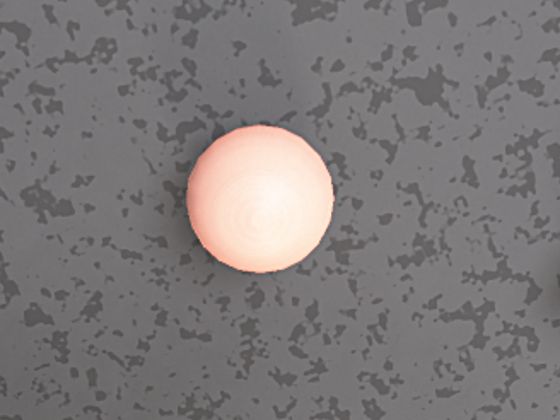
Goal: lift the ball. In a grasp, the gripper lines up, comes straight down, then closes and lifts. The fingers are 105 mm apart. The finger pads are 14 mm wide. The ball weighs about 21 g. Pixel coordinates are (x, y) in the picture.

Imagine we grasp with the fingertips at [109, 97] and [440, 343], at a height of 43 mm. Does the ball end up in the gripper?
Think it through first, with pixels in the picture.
Way in: clear.
Between the pads: nothing. They close 2 mm short of it.
Answer: No
